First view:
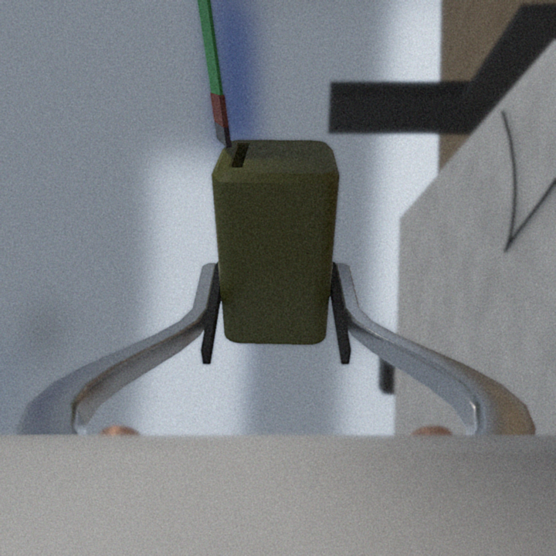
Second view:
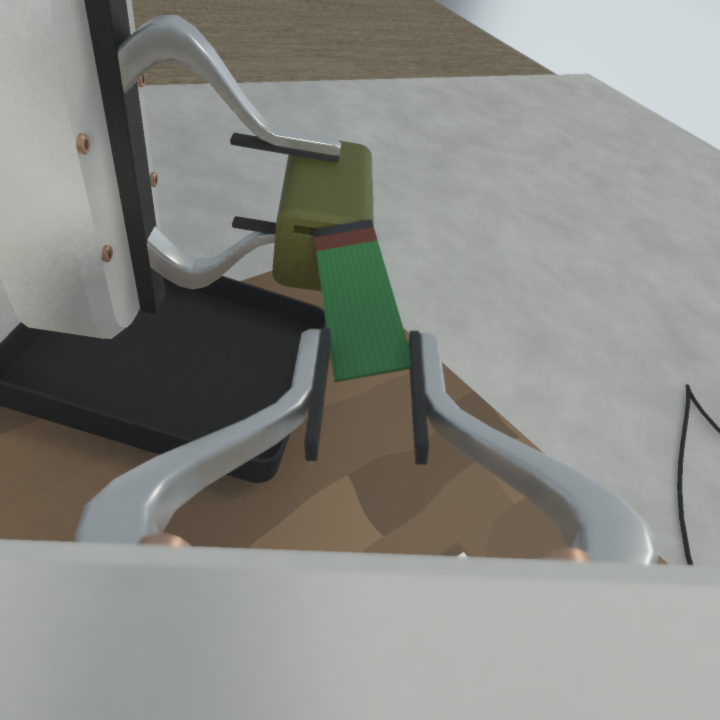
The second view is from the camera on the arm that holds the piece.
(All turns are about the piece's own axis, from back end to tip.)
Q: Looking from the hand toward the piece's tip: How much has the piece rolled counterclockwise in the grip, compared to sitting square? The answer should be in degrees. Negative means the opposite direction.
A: 8
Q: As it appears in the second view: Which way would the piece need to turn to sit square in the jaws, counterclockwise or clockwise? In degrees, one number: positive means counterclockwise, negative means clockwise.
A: -8
